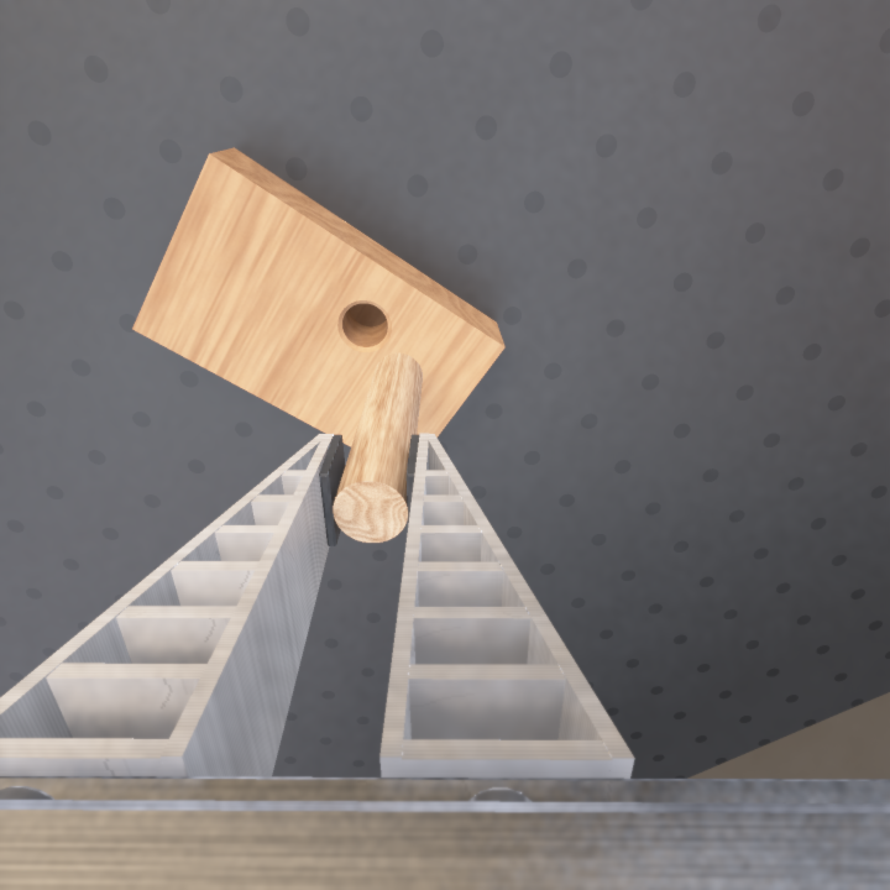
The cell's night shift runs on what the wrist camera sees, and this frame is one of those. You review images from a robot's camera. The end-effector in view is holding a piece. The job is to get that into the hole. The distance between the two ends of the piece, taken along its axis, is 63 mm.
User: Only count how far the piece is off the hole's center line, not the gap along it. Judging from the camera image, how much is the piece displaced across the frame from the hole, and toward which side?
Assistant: 11 mm toward the right
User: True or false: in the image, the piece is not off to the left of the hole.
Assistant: True
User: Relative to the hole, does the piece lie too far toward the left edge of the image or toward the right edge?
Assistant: It lies too far toward the right edge.
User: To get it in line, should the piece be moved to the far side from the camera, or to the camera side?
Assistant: To the camera side, 5 mm.
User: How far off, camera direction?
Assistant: 5 mm too far from the camera.
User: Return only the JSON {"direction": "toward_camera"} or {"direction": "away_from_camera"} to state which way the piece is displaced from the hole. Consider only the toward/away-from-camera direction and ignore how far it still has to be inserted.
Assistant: {"direction": "away_from_camera"}
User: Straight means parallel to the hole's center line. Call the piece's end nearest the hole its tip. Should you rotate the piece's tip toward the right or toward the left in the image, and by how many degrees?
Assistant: Toward the left, 3°
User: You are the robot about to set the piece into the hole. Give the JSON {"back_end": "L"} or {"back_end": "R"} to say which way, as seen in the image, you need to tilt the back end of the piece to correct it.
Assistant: {"back_end": "R"}
